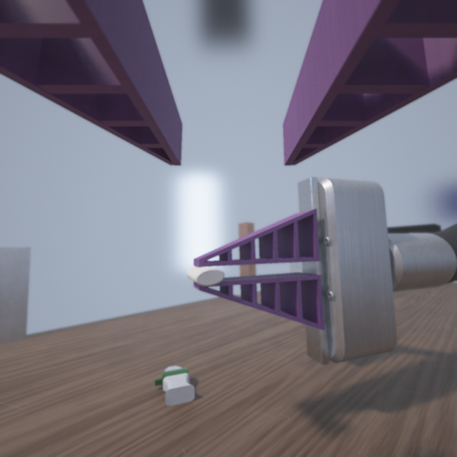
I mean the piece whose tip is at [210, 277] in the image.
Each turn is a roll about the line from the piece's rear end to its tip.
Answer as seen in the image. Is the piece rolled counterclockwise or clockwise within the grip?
counterclockwise

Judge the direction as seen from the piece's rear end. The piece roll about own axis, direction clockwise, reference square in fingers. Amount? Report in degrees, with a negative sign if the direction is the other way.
7

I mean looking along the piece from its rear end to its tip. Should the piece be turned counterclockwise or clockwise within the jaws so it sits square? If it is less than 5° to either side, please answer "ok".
counterclockwise
